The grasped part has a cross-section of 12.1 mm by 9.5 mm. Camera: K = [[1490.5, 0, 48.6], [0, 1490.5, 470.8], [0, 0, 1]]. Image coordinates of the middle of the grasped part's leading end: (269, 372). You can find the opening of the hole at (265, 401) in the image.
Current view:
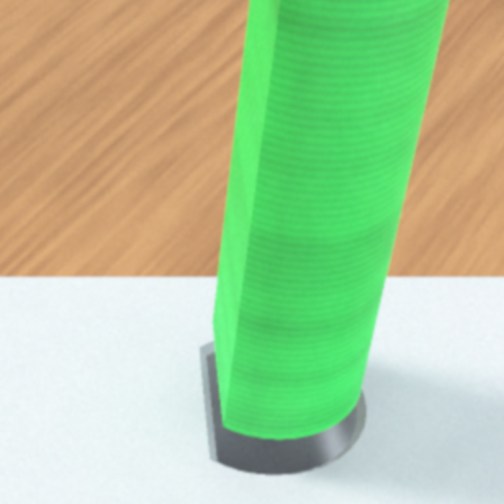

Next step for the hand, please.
It's lined up and straight, so guide it straight in.
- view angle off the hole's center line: 45°
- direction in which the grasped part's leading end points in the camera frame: [-0.01, 0.67, 0.74]
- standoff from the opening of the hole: 2.6 mm
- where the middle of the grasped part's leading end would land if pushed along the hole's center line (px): (265, 400)
